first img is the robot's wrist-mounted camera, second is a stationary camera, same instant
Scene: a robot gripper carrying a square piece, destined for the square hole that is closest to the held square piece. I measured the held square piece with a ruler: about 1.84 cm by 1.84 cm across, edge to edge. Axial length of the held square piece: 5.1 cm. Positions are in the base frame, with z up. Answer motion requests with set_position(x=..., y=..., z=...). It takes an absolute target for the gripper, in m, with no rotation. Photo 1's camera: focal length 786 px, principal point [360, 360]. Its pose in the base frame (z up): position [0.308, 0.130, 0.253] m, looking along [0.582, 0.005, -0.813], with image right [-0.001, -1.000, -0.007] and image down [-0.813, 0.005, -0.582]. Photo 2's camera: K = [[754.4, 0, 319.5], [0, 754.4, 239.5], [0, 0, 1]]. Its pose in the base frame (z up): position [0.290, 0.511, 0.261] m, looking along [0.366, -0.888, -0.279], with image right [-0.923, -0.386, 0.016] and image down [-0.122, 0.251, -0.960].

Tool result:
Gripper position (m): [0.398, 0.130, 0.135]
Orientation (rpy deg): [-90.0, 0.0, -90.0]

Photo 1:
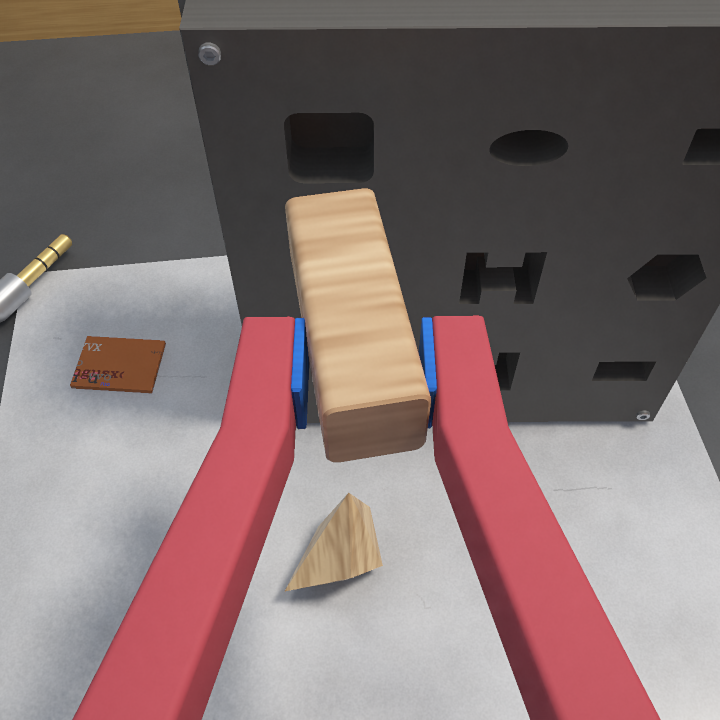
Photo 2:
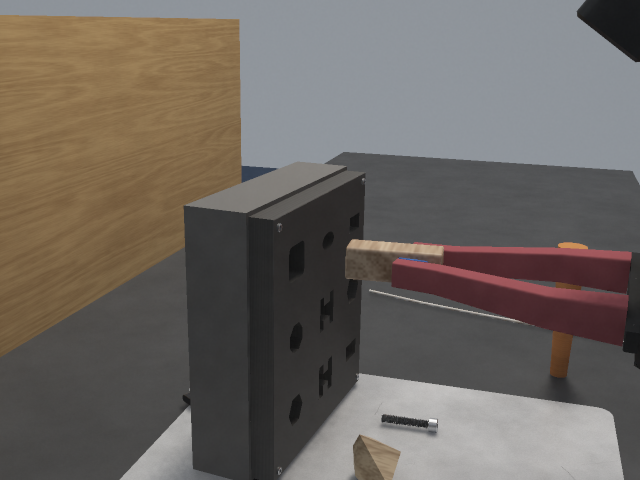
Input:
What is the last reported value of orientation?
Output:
[-90.0, 0.0, -90.0]
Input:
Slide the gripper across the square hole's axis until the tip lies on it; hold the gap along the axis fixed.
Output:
set_position(x=0.398, y=0.131, z=0.129)
